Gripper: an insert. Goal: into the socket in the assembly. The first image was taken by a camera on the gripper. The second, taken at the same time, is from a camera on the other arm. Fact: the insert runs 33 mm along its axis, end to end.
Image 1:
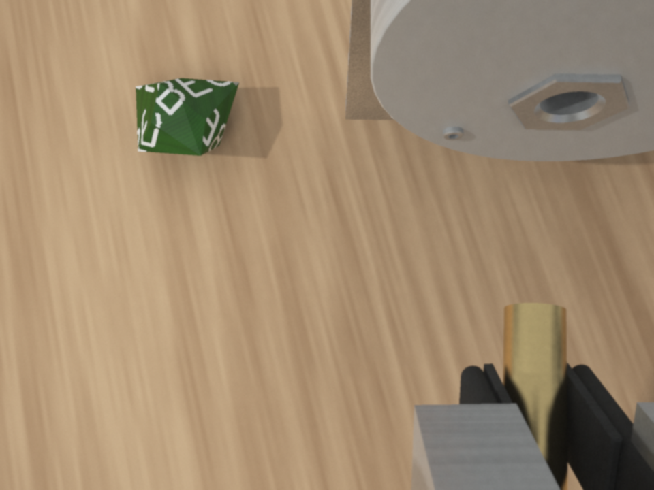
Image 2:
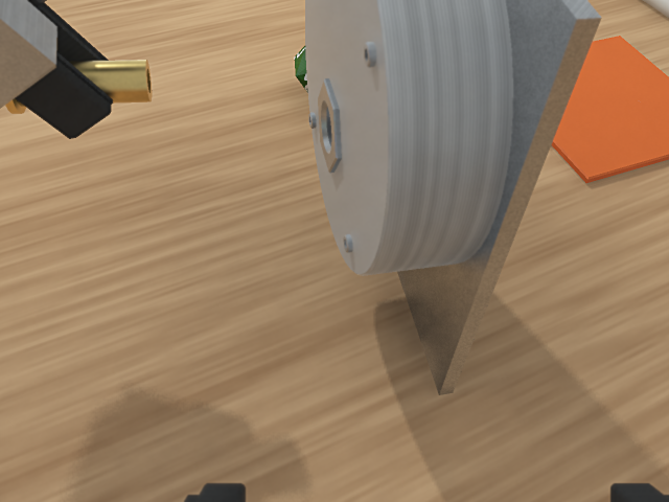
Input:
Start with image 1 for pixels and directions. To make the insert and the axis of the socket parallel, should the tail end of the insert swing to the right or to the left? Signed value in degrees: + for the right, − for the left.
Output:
4
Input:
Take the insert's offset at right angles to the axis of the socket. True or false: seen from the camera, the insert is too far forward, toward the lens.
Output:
True
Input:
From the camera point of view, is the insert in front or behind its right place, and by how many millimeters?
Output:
In front, 13 mm
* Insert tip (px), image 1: [534, 309]
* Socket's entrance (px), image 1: [569, 107]
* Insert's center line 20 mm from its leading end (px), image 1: [534, 428]
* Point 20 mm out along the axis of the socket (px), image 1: [577, 201]
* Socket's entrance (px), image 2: [326, 127]
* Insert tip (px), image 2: [148, 81]
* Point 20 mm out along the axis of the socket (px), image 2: [249, 133]
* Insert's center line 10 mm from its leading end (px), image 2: [107, 82]
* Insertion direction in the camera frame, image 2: [0.98, -0.12, 0.19]
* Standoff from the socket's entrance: 43 mm
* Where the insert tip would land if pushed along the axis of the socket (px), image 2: [318, 69]
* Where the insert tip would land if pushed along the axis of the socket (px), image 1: [519, 84]
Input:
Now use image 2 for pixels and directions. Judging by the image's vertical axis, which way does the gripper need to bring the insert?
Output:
Down
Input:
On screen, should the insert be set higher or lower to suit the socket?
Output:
lower
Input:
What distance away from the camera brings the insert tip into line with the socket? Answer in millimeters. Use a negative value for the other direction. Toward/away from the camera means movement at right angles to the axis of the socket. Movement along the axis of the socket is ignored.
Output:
-4
